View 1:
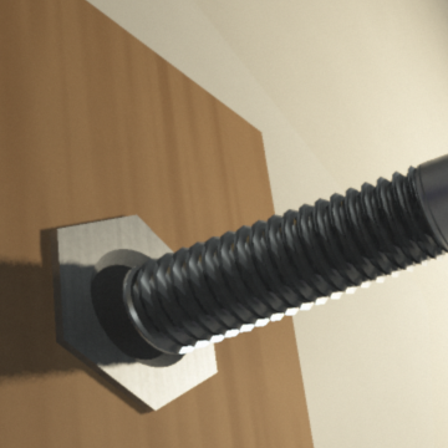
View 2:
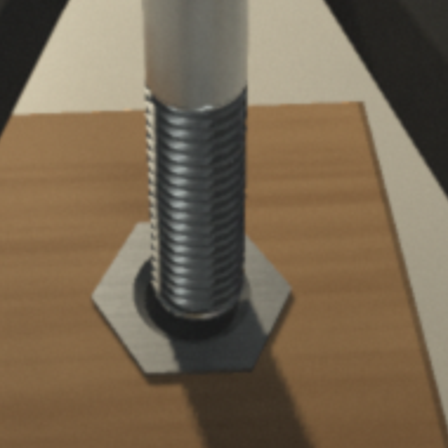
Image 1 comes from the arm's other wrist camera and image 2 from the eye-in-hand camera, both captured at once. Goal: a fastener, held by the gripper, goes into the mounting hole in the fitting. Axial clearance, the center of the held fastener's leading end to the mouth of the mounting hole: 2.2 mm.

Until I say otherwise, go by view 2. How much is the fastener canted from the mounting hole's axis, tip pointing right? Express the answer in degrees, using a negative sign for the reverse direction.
2

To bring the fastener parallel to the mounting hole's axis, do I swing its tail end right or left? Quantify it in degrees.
Right, 2 degrees

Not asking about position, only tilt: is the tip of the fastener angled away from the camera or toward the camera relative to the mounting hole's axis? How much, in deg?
Toward, 2 degrees

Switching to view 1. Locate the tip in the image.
(159, 310)

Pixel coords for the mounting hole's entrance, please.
(145, 308)

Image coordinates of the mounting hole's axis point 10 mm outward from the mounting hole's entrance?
(203, 287)

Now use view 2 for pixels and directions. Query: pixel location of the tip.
(198, 283)

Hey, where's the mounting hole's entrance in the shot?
(191, 291)

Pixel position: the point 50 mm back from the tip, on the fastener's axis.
(196, 63)

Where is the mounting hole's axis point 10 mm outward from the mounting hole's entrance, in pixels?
(193, 254)

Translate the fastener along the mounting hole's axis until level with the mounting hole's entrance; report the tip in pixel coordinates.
(198, 291)

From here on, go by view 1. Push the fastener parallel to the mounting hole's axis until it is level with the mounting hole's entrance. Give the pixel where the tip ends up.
(146, 314)
